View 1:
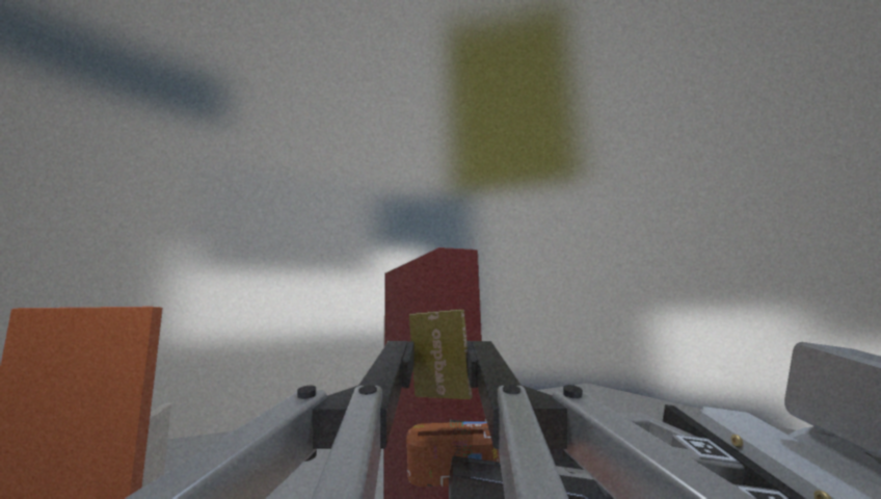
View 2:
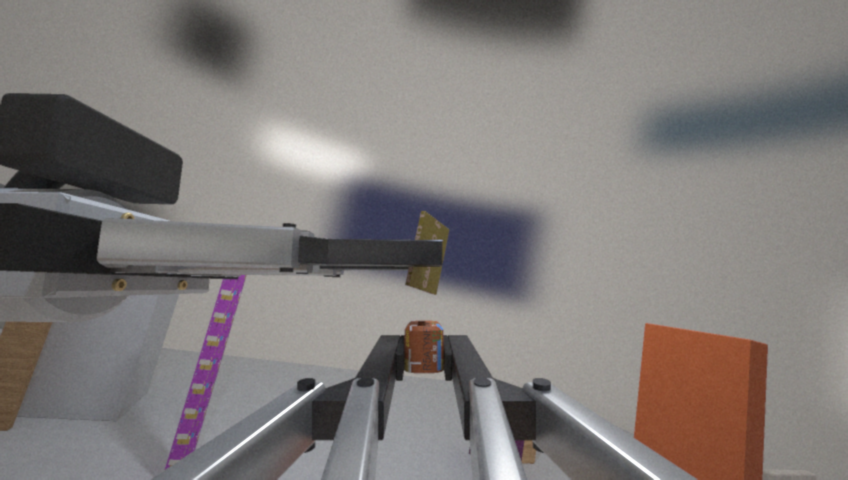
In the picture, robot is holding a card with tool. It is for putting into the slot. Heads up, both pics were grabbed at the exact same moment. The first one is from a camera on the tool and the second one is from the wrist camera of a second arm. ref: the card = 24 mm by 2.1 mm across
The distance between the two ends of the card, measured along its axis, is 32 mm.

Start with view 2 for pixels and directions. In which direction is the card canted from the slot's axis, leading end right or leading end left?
left
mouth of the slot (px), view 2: x=421, y=323
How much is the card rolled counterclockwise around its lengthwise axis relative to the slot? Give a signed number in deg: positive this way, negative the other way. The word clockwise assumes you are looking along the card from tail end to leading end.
-30
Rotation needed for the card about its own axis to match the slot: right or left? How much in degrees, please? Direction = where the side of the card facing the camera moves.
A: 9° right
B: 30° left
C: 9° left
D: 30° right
D
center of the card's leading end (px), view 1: x=442, y=397
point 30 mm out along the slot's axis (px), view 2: x=421, y=251
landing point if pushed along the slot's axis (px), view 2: x=421, y=322
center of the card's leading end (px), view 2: x=421, y=290
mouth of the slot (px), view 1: x=450, y=432
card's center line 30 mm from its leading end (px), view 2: x=435, y=224
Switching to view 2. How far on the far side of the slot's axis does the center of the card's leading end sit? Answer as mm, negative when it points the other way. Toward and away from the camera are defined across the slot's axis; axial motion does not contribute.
2.8
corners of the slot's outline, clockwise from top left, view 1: x=418, y=431, x=483, y=429, x=484, y=433, x=417, y=436
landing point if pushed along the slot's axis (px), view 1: x=443, y=432
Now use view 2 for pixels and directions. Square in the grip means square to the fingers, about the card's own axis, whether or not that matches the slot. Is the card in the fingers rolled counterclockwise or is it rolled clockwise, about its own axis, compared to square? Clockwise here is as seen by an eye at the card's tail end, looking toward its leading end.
clockwise
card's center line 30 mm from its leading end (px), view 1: x=435, y=317
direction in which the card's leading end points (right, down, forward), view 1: [0.09, 0.98, -0.18]
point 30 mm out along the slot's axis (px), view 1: x=448, y=354
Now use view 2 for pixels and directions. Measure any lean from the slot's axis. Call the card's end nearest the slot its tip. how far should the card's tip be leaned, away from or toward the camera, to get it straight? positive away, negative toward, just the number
+3°
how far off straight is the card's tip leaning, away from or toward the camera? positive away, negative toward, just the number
-3°
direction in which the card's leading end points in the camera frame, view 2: [-0.20, 0.95, -0.22]
